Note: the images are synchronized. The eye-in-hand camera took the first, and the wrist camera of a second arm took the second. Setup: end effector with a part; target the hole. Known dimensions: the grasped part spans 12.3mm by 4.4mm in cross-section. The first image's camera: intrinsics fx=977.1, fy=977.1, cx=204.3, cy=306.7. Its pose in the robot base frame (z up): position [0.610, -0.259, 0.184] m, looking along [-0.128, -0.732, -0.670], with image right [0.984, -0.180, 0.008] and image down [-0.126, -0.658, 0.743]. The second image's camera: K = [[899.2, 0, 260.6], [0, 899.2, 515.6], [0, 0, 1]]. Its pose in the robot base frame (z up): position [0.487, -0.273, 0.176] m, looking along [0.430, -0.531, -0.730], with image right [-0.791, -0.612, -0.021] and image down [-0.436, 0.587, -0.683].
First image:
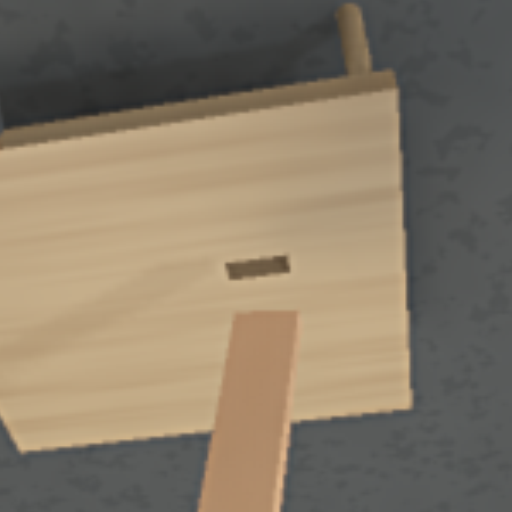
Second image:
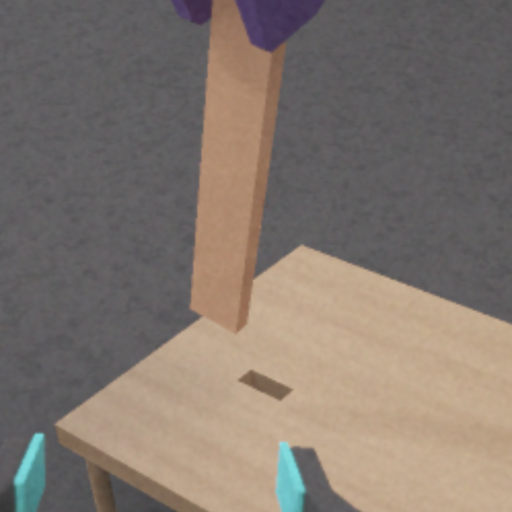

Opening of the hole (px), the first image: (258, 267)
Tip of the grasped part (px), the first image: (268, 318)
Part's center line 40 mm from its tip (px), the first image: (239, 506)
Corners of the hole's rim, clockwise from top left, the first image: (225, 263), (287, 254), (290, 272), (229, 280)
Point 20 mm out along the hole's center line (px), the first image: (262, 338)
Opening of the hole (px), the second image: (265, 384)
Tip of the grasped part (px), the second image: (218, 316)
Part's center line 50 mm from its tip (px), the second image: (242, 94)
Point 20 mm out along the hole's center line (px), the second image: (263, 316)
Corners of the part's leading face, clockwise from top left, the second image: (190, 308), (202, 299), (247, 324), (235, 334)
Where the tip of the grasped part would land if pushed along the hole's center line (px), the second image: (224, 407)
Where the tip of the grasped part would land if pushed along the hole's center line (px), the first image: (262, 224)
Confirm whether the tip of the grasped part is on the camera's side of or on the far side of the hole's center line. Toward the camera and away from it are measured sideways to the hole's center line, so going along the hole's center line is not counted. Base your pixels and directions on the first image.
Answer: Camera's side
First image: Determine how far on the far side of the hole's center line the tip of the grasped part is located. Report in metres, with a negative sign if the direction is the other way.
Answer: -0.0128
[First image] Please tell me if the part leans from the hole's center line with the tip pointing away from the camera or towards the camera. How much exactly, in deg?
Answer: Towards, 1°
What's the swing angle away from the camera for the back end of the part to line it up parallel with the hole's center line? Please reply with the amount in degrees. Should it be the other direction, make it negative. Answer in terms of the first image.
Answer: -1
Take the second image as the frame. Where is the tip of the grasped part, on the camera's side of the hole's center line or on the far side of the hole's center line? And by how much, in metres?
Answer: Camera's side, 0.0080 m
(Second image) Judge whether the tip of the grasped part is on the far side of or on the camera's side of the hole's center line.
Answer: Camera's side
